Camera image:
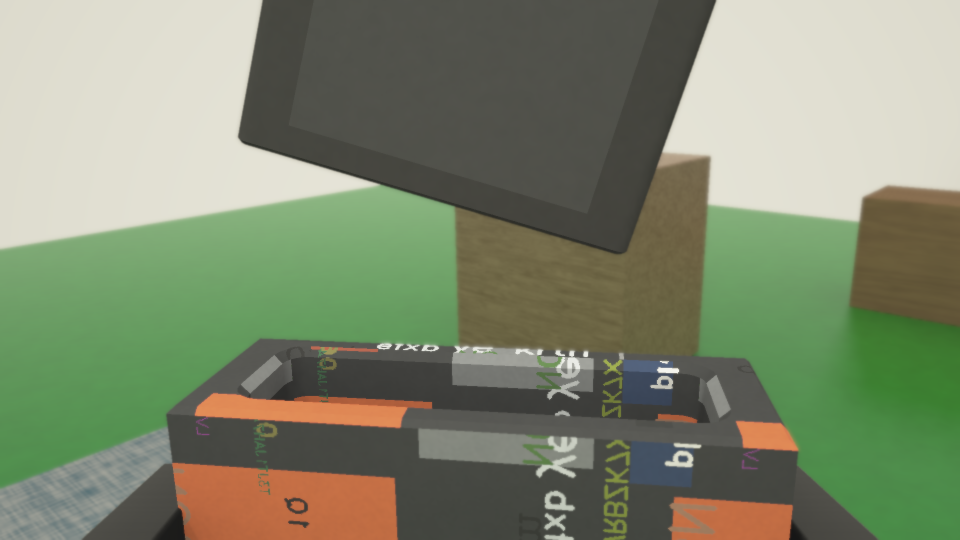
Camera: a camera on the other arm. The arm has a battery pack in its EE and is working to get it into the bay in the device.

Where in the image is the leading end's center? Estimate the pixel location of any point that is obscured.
(436, 191)

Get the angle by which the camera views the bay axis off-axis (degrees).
67°

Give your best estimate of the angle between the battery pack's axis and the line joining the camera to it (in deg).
78°

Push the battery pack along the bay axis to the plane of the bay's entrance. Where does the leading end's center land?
(440, 331)

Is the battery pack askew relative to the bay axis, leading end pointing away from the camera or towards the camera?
Away

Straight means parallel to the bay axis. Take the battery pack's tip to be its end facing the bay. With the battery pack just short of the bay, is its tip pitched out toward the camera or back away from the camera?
Back away from the camera

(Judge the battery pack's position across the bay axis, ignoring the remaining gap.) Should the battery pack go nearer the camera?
Yes

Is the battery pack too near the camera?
No

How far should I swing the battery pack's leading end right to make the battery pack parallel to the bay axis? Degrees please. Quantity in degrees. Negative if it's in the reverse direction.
16

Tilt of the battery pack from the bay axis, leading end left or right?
Left

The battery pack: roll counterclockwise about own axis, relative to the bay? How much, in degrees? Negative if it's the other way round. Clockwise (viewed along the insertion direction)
4

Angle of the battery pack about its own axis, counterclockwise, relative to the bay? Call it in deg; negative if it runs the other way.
4
